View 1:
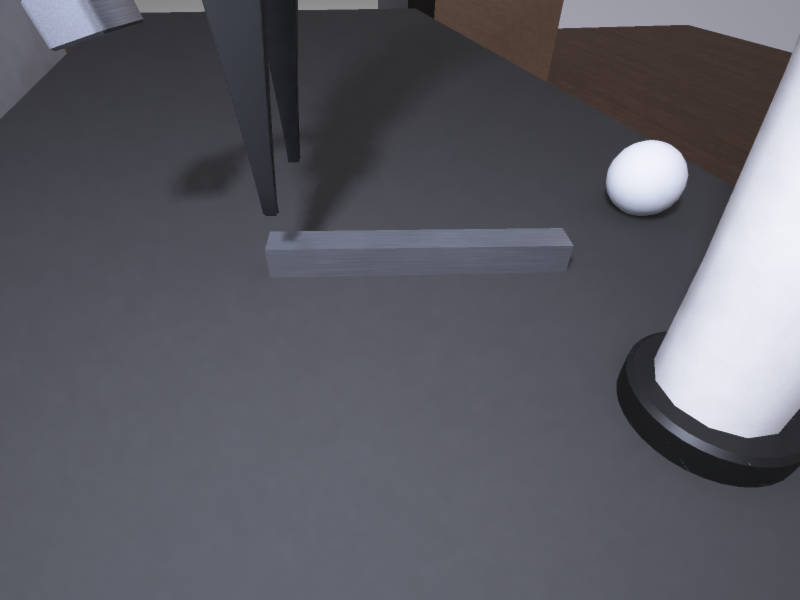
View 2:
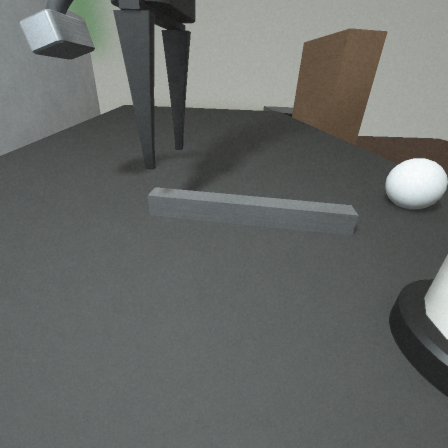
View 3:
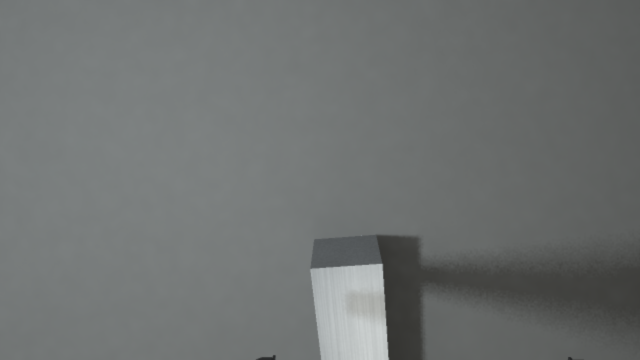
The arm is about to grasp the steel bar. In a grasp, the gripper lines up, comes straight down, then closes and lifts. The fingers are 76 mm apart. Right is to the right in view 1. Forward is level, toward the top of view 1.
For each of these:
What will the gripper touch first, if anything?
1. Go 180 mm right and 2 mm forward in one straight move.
Nothing
